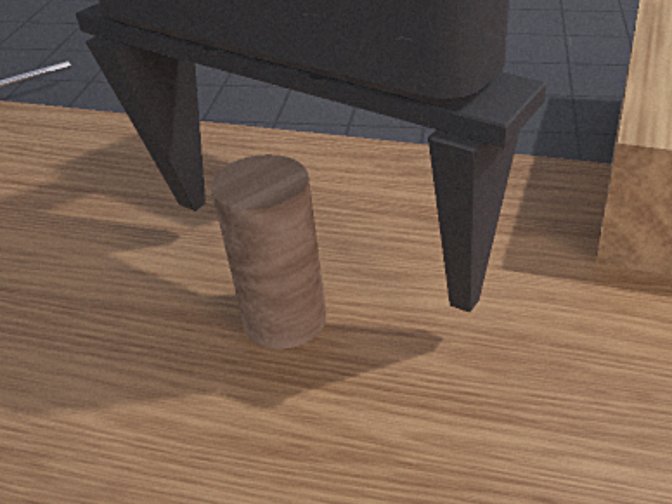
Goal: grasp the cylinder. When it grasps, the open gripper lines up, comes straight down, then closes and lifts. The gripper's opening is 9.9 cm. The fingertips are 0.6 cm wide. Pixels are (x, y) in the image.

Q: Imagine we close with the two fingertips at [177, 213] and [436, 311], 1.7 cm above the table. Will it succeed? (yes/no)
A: yes
